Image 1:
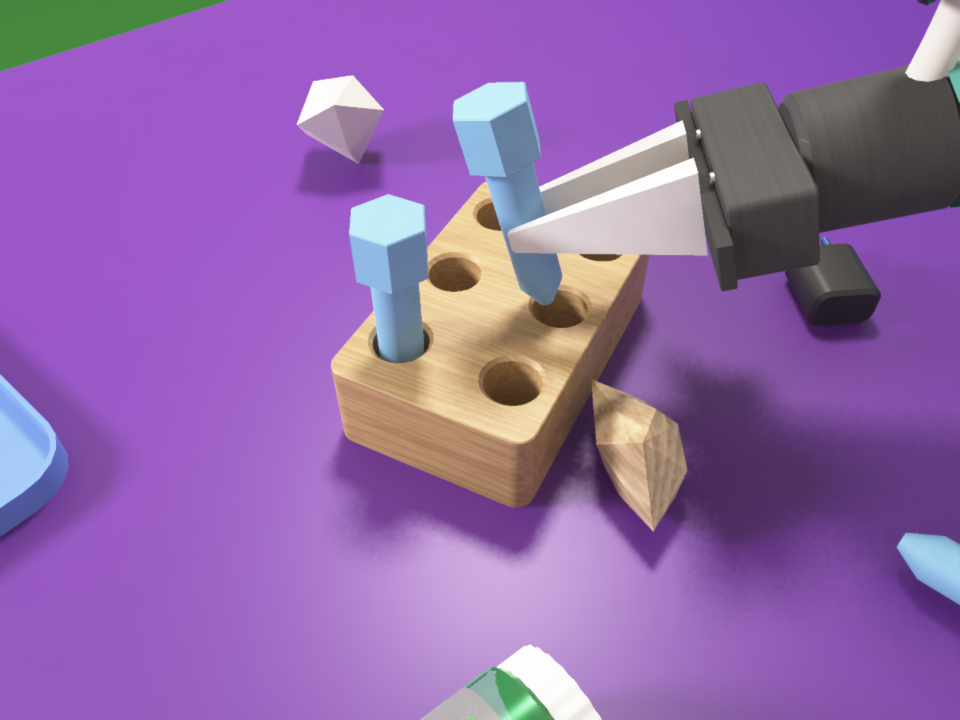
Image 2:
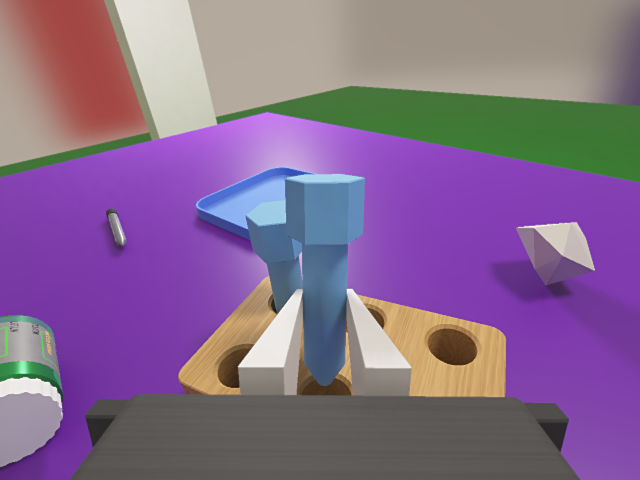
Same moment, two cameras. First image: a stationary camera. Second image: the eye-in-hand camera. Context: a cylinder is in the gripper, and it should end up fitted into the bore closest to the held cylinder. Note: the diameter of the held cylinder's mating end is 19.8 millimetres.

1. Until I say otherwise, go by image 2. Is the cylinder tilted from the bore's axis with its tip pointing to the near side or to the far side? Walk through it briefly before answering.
If it were straight, the cylinder would be seen about 36° from end-on
It's seen about 51° from end-on
Its tail end leans 51 - 36 = 15° to the far side, so its tip points to the near side
Answer: near side
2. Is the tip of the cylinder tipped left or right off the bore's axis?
left
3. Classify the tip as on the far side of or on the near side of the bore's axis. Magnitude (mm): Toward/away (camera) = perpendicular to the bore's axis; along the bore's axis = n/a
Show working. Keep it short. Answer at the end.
Image 2: tip at (324, 381), bore at (325, 397)
Image 1: tip at (546, 300), bore at (560, 305)
Let g be the gap along the axis, d the offset away from image 2's camera, and s the offset to the right in image 2
s ≈ 0.4 mm
In image 2 it looks 7.2 mm out along the axis: 0.55 g + 0.83 d = 7.2
In image 1 it looks 2.0 mm out along the axis: 0.73 g - 0.13 d + 0.67 s = 2.0
Solving: g = 3.5 mm, d = 6.4 mm
Answer: far side, 6.4 mm
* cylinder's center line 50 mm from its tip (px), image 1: (519, 207)
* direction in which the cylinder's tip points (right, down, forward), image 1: [0.27, 0.72, 0.64]
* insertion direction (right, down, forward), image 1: [0.01, 0.68, 0.73]
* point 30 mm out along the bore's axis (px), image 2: (320, 355)
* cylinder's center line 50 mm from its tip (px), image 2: (324, 286)
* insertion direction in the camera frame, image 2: [0.08, 0.85, 0.53]
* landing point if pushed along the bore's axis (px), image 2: (325, 385)
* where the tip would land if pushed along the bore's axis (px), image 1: (546, 305)
